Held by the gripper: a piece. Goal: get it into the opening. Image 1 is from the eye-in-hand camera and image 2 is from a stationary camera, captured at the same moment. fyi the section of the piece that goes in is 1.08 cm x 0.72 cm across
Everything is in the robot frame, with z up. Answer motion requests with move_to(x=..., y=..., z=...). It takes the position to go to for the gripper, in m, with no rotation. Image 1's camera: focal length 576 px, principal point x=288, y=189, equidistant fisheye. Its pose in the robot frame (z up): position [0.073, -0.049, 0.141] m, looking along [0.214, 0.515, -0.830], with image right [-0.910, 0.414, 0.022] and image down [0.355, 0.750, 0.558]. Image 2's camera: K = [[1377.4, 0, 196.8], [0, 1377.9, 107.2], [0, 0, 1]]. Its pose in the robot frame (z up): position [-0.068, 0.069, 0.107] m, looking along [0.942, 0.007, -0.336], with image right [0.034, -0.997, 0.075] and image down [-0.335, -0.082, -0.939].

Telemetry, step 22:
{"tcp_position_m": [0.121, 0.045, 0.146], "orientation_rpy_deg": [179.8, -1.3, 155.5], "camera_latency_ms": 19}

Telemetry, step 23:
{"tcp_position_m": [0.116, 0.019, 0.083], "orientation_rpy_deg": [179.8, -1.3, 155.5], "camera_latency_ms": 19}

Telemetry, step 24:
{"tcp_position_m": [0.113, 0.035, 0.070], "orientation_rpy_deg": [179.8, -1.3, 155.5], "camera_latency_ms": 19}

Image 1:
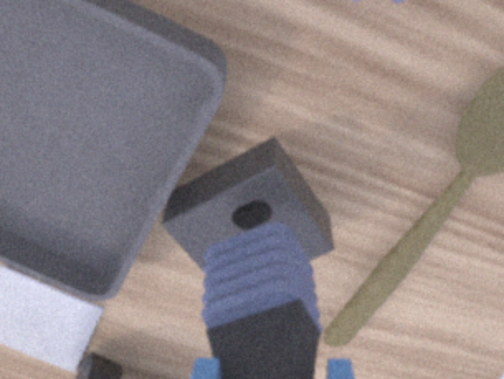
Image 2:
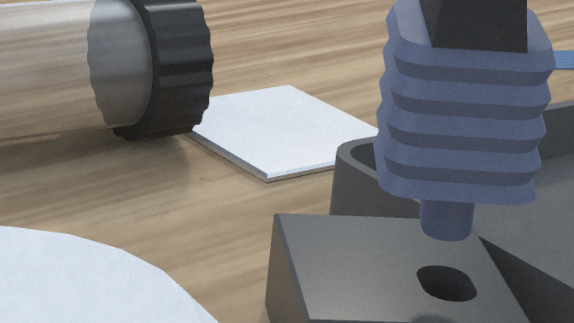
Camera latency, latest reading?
19 ms

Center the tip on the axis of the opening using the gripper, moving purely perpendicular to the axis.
move_to(x=0.114, y=0.033, z=0.070)

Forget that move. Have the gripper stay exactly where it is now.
move_to(x=0.113, y=0.035, z=0.070)
